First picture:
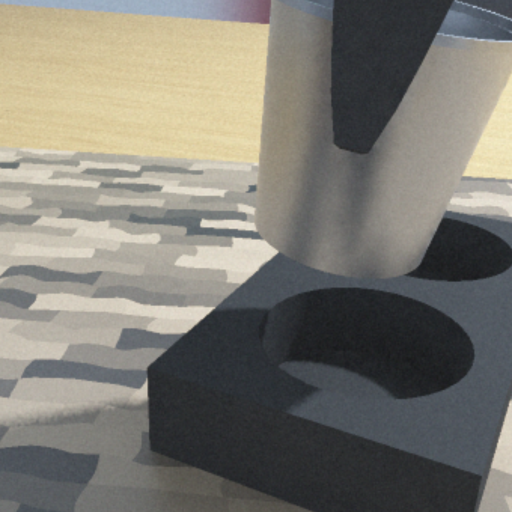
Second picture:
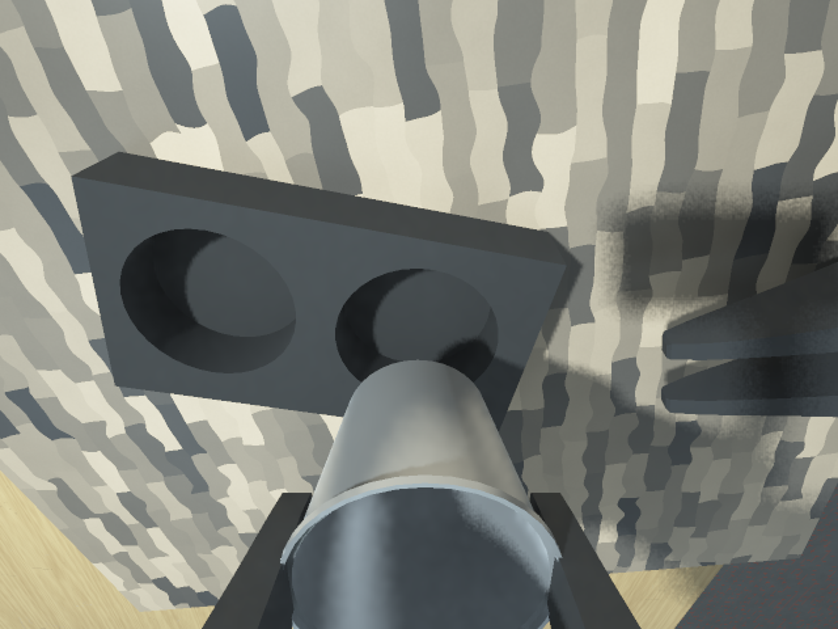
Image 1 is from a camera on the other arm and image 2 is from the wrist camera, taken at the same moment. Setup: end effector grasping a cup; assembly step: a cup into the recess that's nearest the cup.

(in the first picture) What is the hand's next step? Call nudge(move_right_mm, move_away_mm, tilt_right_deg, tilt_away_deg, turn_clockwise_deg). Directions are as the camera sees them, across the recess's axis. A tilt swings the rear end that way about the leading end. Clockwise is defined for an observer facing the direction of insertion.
nudge(9.6, -0.7, -9, 2, 0)
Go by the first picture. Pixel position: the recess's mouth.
[364, 336]
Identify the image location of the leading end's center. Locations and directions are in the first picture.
[338, 233]
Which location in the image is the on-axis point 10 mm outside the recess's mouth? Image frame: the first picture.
[368, 303]
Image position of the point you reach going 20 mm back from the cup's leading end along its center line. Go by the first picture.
[357, 160]
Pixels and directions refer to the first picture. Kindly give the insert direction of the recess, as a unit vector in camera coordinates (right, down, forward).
[-0.03, 0.90, 0.44]
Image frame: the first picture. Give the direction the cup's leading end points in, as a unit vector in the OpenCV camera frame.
[-0.17, 0.85, 0.49]
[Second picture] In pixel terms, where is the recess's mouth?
[416, 340]
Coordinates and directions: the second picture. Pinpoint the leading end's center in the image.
[416, 420]
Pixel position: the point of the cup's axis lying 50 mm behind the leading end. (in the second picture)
[421, 564]
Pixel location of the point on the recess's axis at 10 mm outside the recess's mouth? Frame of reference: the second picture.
[416, 358]
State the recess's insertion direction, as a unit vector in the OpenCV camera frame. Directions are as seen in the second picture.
[0.00, -0.55, 0.83]
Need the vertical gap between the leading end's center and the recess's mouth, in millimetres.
28.5 mm
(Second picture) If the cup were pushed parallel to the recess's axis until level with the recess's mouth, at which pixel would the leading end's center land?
[417, 362]
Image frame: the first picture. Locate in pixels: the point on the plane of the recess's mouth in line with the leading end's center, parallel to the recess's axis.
[329, 330]
